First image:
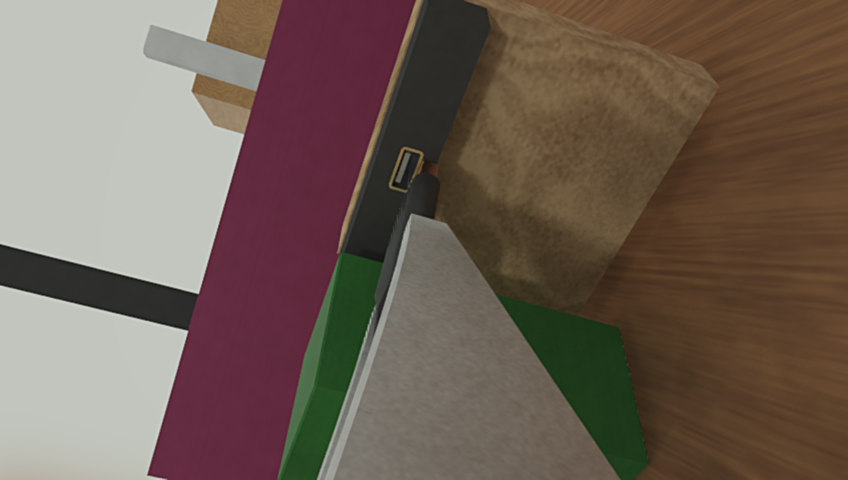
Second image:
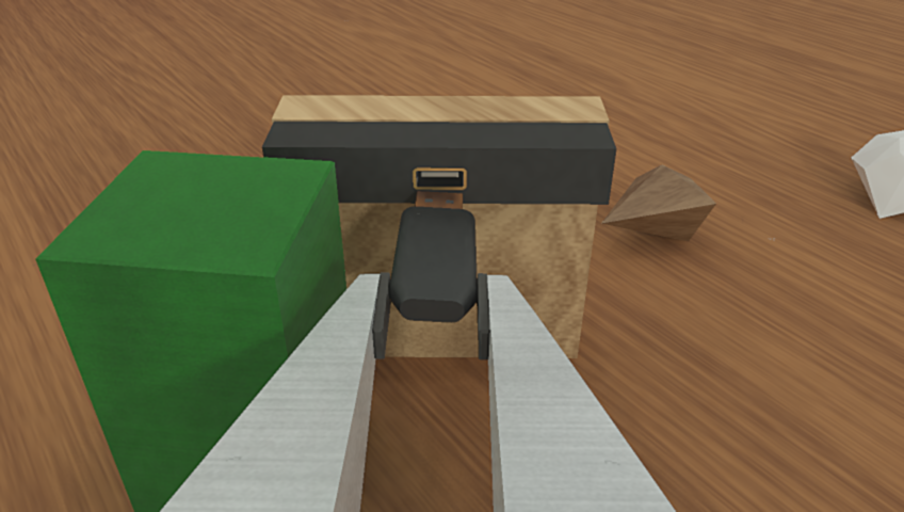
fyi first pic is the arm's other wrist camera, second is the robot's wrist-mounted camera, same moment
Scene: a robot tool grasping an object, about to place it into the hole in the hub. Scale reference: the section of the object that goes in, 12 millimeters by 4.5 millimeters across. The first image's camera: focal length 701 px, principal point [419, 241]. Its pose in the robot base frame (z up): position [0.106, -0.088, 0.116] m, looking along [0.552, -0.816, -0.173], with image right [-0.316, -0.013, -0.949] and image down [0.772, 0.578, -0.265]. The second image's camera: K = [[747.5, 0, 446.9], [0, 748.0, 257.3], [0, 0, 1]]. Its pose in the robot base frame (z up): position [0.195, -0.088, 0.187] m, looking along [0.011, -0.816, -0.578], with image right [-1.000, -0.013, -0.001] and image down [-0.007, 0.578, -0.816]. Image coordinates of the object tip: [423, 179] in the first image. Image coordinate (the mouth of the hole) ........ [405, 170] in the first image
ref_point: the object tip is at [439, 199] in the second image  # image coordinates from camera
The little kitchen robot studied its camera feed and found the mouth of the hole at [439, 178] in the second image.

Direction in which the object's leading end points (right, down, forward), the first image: [0.12, -0.55, 0.83]
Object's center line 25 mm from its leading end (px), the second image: [436, 245]
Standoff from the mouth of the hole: 1.9 mm
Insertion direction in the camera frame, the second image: [0.01, -0.58, 0.82]
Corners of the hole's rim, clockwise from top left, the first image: [404, 148], [421, 154], [407, 190], [390, 186]
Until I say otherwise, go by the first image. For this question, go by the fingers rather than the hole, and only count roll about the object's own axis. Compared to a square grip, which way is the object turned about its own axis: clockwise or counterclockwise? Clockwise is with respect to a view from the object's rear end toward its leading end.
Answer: Clockwise
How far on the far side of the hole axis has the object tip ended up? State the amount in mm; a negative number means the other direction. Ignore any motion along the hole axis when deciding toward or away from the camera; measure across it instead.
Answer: 1.5
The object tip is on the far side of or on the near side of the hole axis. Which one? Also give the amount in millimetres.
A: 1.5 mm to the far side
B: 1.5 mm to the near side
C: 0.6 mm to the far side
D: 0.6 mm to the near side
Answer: A
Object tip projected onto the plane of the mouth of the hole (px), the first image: [423, 175]
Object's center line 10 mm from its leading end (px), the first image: [418, 197]
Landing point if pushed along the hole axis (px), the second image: [439, 196]
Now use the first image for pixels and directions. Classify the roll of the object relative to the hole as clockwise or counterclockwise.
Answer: Clockwise
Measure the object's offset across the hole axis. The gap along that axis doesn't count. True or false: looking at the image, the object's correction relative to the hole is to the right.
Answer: False
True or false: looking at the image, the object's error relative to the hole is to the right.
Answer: True
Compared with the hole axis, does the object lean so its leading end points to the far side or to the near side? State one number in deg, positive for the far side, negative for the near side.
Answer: 1
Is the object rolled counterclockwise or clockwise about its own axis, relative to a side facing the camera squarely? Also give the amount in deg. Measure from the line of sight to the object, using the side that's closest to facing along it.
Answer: Clockwise, 10°
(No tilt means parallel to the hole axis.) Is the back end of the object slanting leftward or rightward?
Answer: It slants leftward.
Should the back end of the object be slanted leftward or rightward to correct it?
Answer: It should be slanted rightward.
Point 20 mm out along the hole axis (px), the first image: [403, 209]
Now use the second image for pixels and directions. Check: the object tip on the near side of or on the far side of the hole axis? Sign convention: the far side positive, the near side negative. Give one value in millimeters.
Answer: 5.1
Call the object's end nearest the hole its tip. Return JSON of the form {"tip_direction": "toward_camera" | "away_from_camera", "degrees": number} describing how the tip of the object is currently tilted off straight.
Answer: {"tip_direction": "away_from_camera", "degrees": 6}
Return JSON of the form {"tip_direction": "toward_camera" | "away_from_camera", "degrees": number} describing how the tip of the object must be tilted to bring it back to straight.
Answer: {"tip_direction": "toward_camera", "degrees": 6}
